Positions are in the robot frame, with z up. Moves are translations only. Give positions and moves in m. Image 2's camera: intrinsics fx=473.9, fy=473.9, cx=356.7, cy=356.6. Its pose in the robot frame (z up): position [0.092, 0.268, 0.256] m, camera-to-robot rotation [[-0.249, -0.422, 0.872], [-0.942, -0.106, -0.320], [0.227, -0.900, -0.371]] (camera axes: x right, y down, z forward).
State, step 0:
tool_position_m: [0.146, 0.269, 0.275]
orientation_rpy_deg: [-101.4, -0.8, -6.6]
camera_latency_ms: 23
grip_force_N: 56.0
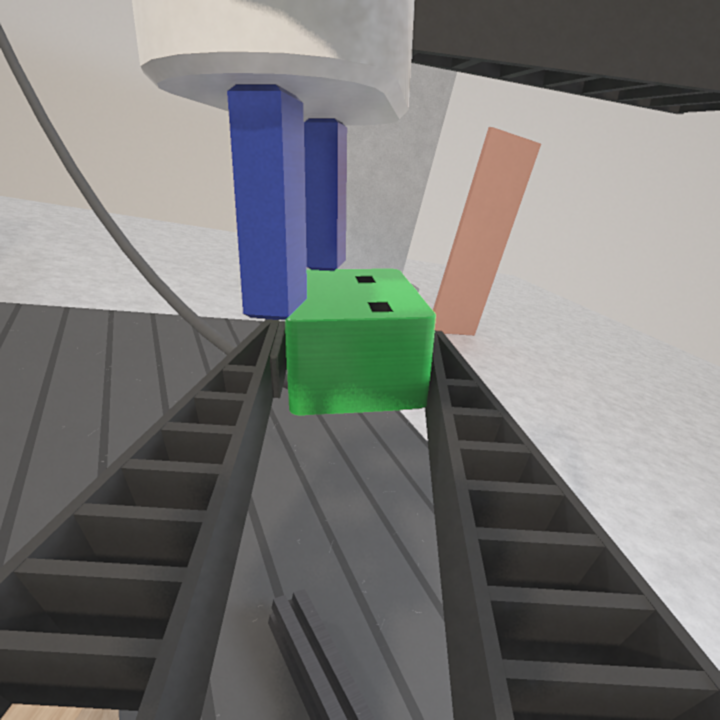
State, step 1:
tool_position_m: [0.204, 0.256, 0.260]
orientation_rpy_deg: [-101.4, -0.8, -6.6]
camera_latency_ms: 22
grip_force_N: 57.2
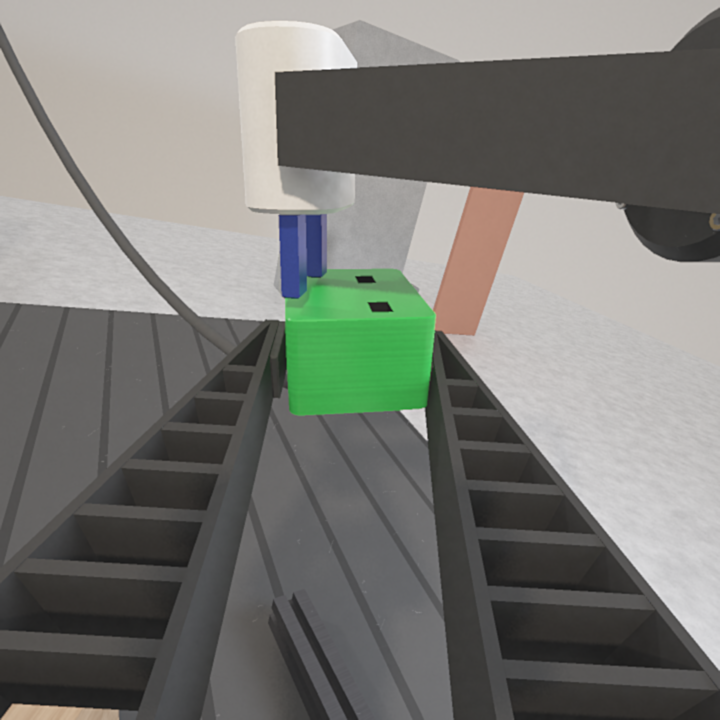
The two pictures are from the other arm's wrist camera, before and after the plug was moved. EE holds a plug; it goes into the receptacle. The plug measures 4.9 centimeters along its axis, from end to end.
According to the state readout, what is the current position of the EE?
[0.204, 0.256, 0.260]
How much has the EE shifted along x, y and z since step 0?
[0.058, -0.013, -0.015]
